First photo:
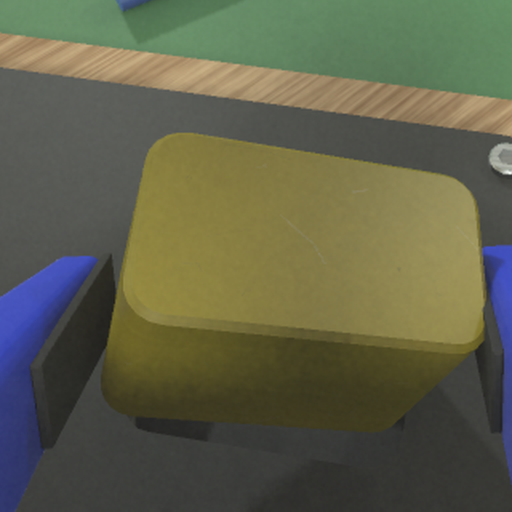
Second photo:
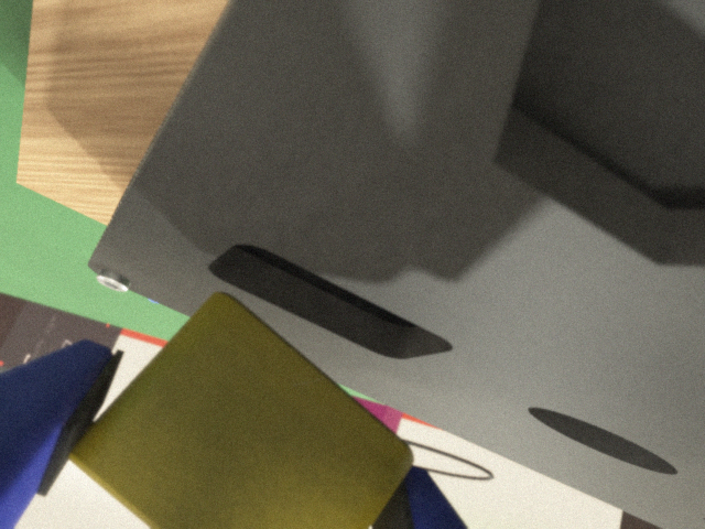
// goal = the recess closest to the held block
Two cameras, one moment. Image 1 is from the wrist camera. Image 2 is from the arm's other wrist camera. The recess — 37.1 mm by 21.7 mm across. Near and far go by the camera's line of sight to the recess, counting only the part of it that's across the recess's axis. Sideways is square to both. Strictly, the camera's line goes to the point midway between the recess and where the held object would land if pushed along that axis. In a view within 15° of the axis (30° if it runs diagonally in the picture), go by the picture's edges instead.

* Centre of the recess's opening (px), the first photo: [274, 366]
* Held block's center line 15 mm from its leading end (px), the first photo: [290, 290]
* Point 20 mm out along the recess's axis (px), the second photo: [283, 434]
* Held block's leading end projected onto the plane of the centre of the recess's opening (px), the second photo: [332, 307]
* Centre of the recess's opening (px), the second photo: [328, 308]
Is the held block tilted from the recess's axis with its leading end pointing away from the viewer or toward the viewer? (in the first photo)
Away
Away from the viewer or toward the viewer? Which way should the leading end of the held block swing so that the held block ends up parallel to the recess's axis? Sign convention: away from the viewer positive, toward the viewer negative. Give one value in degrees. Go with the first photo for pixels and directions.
-7
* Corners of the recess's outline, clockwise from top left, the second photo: [200, 270], [243, 237], [465, 348], [392, 361]
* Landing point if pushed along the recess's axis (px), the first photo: [272, 375]
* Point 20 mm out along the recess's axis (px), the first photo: [256, 303]
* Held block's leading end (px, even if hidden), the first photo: [261, 340]
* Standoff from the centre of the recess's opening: 11.9 mm
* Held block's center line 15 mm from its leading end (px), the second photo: [239, 464]
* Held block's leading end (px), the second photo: [305, 380]
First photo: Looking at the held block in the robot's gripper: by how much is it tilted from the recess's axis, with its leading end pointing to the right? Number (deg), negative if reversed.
-18
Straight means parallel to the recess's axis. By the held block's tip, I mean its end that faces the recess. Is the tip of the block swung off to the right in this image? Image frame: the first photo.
No.
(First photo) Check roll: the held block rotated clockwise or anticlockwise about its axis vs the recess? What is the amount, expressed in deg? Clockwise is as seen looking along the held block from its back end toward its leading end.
11 degrees anticlockwise
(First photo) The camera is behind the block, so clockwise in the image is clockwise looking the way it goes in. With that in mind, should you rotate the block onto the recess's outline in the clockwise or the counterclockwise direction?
Rotate it in the clockwise direction.
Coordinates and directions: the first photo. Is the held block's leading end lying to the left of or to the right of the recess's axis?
Left
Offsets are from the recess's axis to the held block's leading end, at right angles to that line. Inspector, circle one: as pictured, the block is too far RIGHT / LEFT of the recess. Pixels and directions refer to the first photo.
Left
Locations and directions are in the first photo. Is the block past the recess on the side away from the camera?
No
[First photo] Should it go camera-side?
No.
